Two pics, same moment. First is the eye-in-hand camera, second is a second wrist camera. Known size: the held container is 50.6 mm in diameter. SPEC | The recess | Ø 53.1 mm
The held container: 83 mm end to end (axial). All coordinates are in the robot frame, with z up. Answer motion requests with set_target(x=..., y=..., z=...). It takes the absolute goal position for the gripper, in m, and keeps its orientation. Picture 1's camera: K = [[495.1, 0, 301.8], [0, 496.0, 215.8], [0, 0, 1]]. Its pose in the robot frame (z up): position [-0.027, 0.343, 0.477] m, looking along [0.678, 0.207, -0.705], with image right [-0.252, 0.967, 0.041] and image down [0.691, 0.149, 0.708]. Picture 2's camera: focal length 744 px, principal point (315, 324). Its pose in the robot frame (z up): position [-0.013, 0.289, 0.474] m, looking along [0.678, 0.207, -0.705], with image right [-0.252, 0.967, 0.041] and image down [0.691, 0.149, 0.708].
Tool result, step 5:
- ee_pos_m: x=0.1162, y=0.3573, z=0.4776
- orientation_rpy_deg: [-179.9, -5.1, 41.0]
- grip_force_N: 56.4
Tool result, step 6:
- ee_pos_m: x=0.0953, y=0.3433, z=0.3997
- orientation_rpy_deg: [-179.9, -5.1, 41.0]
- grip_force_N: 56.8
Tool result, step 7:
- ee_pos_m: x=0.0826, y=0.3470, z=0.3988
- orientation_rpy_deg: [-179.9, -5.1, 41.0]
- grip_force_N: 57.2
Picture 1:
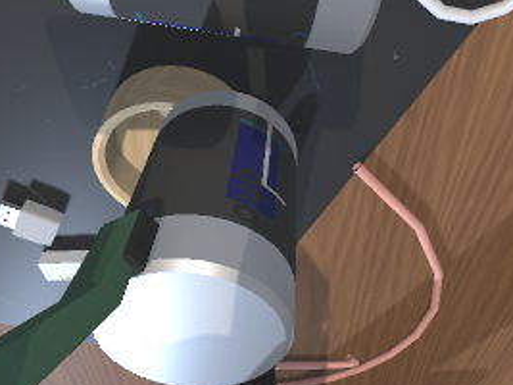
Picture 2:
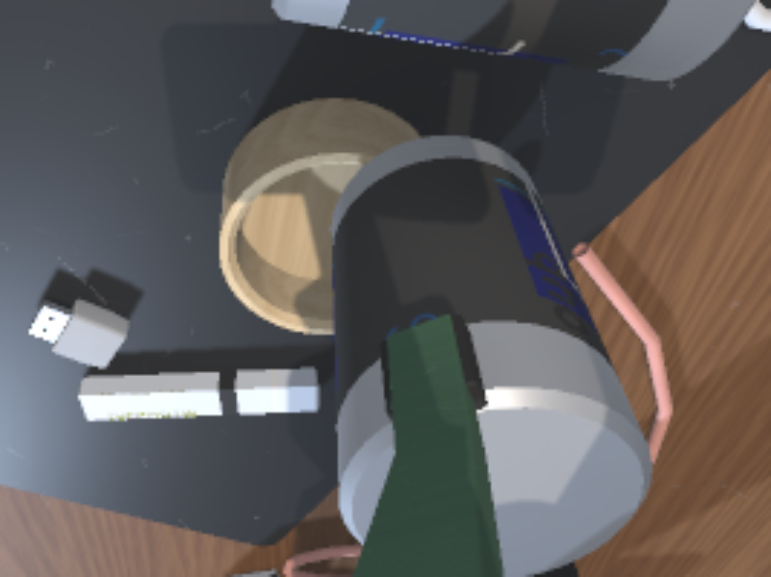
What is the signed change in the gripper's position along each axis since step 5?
x=-0.0336, y=-0.0103, z=-0.0788

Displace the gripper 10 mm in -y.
set_target(x=0.0826, y=0.3370, z=0.3988)
